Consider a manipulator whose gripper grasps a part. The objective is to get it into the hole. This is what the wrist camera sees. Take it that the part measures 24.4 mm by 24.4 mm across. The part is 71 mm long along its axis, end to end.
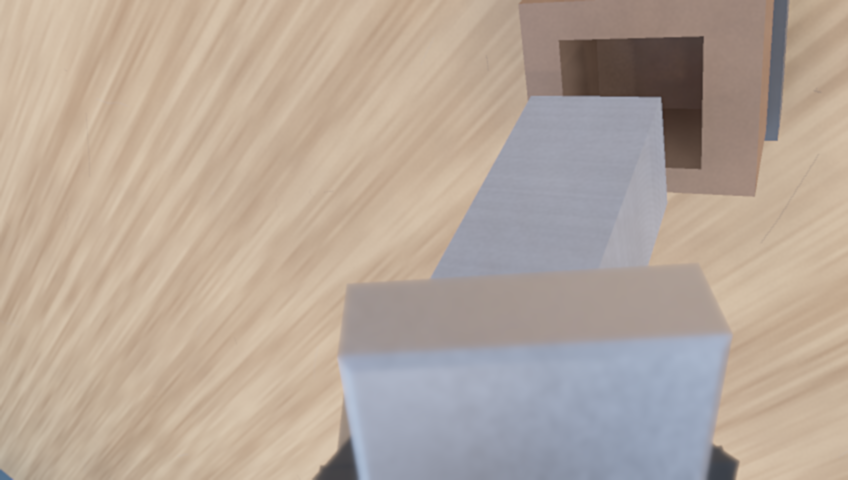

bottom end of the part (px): (600, 150)
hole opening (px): (630, 105)
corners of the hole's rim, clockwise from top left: (558, 40), (703, 36), (701, 169), (567, 164)
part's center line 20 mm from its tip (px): (572, 216)
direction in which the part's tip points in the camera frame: [0.39, -0.67, 0.64]
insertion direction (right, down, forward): [0.39, -0.52, 0.76]
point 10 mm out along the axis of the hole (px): (620, 125)
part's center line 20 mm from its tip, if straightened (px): (574, 199)
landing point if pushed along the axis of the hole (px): (614, 122)
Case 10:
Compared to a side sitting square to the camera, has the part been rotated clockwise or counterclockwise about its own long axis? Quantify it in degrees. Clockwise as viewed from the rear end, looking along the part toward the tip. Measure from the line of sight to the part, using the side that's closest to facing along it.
24° counterclockwise
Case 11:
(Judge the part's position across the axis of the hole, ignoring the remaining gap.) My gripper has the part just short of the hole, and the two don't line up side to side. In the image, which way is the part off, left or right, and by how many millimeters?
Left, 1.3 mm
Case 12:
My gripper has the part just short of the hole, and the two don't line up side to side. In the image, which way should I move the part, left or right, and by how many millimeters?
Right, 1.3 mm
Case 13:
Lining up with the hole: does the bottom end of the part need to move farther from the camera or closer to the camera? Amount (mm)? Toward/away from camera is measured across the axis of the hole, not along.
5.1 mm closer
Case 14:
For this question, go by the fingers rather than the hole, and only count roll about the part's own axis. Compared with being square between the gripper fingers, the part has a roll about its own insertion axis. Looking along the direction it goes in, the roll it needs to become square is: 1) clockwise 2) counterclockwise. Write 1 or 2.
1
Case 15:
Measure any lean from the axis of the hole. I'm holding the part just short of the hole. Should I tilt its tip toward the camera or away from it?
Away from the camera.
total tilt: 11°
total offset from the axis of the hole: 5.2 mm
